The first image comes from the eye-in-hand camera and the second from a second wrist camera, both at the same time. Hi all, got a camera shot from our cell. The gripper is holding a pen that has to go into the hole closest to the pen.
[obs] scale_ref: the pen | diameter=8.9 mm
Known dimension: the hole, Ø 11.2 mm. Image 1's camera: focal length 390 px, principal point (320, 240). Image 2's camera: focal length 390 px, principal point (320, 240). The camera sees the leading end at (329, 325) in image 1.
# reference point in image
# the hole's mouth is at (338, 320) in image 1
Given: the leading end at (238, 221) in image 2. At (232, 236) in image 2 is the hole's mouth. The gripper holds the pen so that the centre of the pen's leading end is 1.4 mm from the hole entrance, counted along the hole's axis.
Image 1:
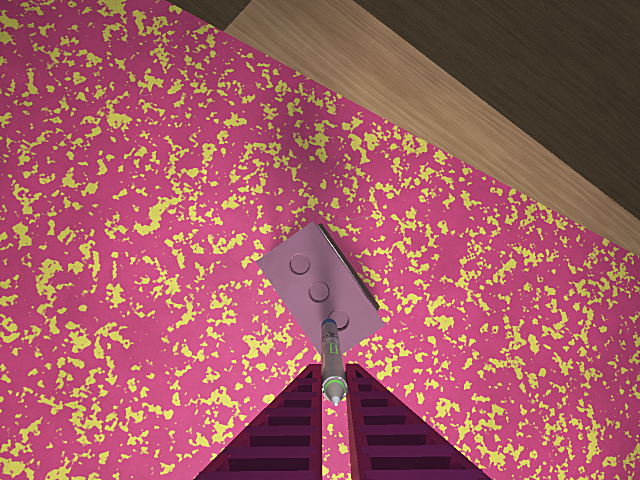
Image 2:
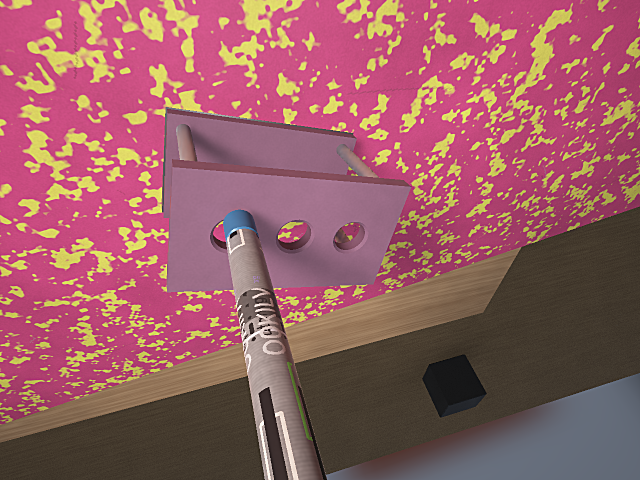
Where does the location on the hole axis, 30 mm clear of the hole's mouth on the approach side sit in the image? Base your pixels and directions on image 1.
(338, 331)
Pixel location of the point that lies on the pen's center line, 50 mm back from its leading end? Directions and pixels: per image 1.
(331, 350)
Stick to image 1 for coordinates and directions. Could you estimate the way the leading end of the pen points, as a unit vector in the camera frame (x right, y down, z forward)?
[0.00, -0.01, 1.00]
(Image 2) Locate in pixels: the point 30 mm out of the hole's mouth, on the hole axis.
(251, 304)
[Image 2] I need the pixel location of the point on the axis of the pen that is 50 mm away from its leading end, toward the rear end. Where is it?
(269, 361)
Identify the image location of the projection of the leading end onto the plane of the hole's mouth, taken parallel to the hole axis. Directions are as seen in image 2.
(237, 218)
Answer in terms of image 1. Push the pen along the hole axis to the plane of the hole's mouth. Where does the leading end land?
(329, 325)
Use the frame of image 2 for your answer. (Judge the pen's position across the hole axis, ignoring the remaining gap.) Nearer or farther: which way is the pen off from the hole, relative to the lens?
Nearer
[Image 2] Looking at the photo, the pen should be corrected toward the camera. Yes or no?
No
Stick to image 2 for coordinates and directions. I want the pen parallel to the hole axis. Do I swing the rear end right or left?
Right
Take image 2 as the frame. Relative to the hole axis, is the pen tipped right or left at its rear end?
Left
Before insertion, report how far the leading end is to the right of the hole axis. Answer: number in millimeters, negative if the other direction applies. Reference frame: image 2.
3
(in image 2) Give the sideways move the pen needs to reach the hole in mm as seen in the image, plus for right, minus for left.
-3 mm
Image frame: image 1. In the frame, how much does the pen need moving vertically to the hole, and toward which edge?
3 mm, toward the top edge
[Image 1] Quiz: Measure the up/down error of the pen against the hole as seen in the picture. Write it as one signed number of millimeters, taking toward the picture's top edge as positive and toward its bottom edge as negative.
-3 mm
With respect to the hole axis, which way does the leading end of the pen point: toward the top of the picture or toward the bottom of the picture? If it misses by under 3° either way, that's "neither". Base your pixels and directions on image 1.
neither
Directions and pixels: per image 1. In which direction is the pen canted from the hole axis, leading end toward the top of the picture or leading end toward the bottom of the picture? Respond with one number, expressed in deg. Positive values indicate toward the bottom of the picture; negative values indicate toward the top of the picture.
-1.4
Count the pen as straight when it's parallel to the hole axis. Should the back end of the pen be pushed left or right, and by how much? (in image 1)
Left, 2.6°
